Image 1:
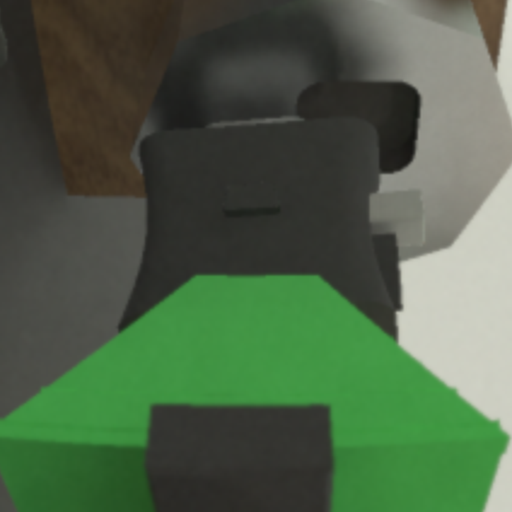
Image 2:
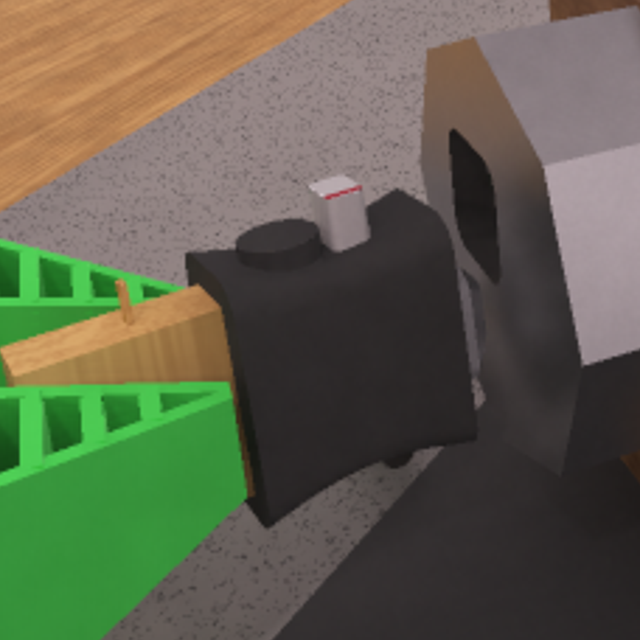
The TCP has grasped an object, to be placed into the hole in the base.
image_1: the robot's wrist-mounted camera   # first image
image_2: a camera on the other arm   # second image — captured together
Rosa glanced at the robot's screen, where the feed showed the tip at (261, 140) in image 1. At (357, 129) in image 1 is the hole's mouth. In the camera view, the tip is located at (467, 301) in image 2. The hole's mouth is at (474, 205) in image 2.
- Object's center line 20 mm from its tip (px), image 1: (261, 240)
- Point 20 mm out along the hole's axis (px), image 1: (367, 214)
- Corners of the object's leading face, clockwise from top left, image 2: (448, 259), (479, 280), (488, 344), (456, 321)
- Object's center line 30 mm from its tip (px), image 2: (283, 368)
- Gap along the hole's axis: 2 mm
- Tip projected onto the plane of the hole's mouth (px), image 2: (481, 297)
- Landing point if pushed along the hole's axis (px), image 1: (261, 131)
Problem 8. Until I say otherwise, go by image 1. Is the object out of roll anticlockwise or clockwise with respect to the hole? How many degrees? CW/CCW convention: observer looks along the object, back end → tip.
Anticlockwise, 6°
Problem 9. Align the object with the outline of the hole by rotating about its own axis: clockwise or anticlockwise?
Clockwise
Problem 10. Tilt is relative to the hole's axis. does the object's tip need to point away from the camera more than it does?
yes
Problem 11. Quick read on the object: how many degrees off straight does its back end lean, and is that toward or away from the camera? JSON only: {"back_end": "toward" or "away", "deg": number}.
{"back_end": "away", "deg": 9}
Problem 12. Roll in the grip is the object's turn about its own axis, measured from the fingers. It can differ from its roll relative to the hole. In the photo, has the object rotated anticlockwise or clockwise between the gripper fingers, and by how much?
It has rotated 6° anticlockwise between the fingers.
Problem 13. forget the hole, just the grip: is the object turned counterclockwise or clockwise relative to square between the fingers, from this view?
counterclockwise
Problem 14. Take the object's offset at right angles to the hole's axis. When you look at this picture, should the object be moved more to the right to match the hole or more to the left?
right
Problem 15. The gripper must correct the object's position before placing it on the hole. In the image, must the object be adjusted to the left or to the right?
To the right
